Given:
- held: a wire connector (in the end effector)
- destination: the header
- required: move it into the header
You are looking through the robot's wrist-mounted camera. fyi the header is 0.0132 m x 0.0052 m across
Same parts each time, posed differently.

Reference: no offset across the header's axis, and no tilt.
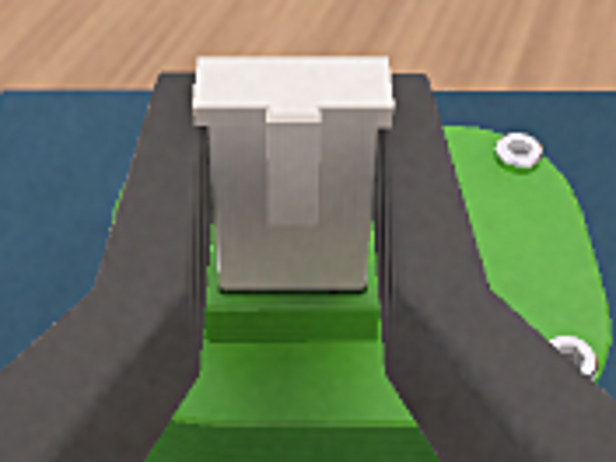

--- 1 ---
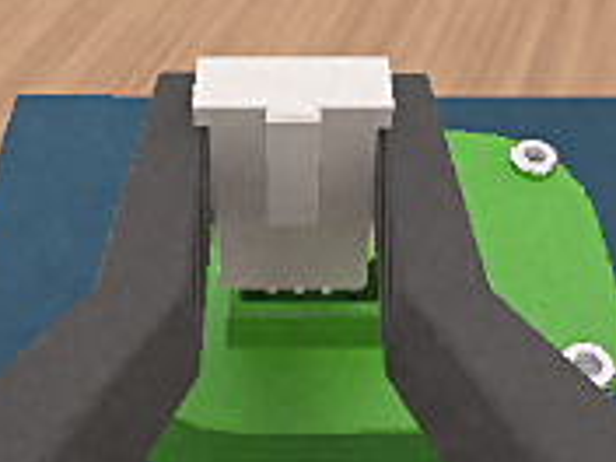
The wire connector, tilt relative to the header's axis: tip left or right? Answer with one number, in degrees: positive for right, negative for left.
0
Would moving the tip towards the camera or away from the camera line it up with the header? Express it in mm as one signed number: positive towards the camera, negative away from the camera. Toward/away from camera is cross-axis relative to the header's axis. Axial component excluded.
0.0
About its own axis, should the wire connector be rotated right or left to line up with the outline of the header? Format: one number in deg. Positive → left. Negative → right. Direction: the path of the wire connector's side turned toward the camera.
0
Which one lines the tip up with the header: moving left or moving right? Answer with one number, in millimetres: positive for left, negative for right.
-1.8
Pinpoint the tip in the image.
(292, 267)
